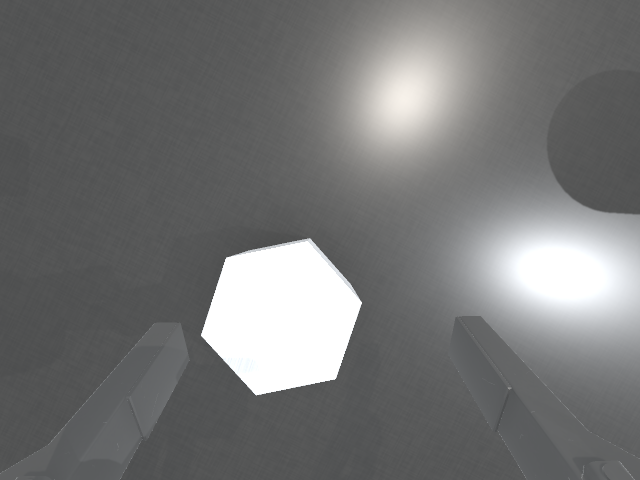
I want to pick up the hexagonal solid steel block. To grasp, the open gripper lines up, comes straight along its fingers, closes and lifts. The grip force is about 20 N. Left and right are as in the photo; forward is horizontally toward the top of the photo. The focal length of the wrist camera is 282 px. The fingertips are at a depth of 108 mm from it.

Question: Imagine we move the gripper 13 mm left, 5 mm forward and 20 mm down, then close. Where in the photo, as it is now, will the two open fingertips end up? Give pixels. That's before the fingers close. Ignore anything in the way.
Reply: (176, 313) and (401, 308)

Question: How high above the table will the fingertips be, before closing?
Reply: 50 mm

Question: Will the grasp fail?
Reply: Yes.
